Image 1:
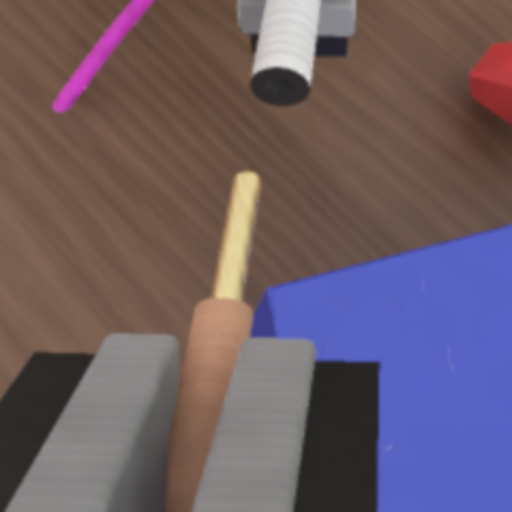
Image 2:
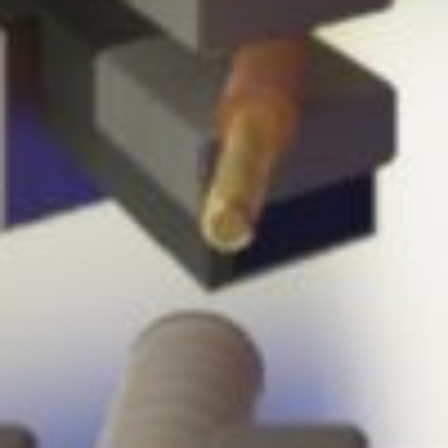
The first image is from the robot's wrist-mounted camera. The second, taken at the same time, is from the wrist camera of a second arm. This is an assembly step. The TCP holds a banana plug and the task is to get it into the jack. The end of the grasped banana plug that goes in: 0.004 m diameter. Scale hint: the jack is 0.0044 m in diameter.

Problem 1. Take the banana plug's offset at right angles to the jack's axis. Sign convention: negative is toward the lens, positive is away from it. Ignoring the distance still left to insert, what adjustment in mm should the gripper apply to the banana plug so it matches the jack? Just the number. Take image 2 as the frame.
2.4
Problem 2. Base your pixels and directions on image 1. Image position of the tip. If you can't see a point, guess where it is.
[248, 177]
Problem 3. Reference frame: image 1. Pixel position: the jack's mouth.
[280, 87]
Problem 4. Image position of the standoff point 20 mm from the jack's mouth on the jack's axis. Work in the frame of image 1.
[261, 207]
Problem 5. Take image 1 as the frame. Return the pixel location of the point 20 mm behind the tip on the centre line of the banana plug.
[221, 329]
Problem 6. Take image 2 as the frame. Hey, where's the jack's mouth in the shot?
[194, 380]
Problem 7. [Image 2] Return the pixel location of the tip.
[227, 227]
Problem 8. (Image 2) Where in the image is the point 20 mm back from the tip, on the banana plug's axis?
[259, 113]
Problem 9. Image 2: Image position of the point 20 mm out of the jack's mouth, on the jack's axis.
[235, 230]
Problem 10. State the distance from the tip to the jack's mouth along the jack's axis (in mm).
15.5
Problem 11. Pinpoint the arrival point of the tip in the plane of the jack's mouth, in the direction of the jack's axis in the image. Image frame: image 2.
[194, 344]
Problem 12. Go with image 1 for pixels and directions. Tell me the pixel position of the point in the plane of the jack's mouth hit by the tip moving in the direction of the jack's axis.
[264, 86]
